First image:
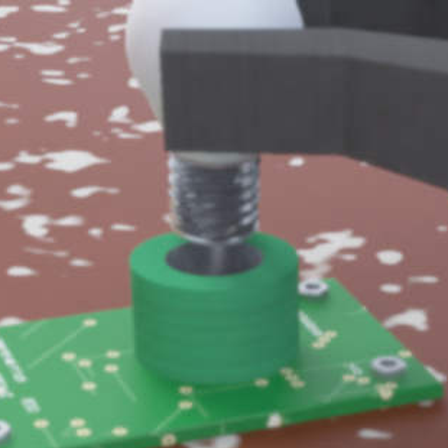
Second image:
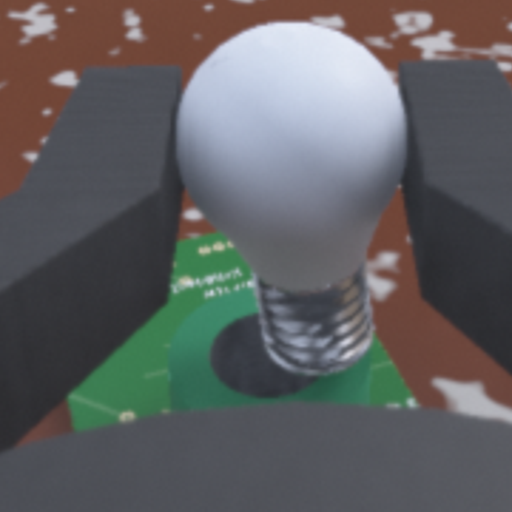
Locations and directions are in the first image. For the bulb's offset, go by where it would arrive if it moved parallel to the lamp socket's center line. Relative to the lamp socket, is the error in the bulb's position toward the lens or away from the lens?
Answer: Away from the lens
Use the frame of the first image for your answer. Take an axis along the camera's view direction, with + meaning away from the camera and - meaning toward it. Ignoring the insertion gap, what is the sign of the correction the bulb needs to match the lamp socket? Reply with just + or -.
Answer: -
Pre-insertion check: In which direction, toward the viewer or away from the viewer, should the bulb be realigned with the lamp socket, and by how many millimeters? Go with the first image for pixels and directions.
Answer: Toward the viewer, 5 mm
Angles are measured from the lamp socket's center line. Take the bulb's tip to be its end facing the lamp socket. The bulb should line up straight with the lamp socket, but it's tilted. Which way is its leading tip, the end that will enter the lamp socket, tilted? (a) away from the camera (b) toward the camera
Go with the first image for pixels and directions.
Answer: a
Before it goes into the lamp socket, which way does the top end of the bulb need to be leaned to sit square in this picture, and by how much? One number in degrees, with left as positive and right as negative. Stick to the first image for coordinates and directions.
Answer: 2°
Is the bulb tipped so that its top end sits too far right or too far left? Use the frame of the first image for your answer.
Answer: right
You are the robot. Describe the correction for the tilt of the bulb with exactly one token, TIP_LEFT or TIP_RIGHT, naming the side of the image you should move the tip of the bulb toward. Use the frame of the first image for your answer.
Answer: TIP_RIGHT
